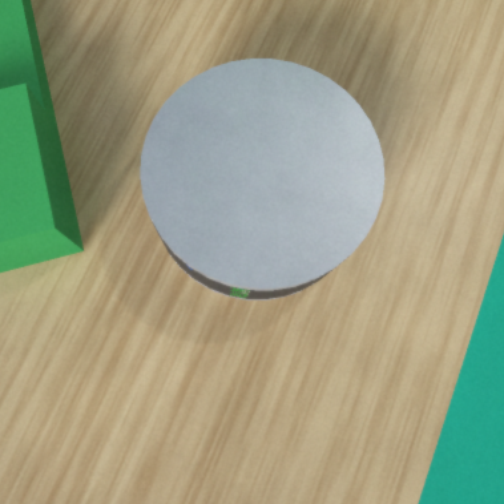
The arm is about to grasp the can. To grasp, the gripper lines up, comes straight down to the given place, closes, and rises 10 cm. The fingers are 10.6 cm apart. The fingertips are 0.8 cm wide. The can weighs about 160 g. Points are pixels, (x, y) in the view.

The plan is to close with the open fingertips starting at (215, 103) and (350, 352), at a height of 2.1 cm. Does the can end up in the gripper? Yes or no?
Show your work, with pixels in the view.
Way in: a finger hits the can at (204, 84).
Answer: No
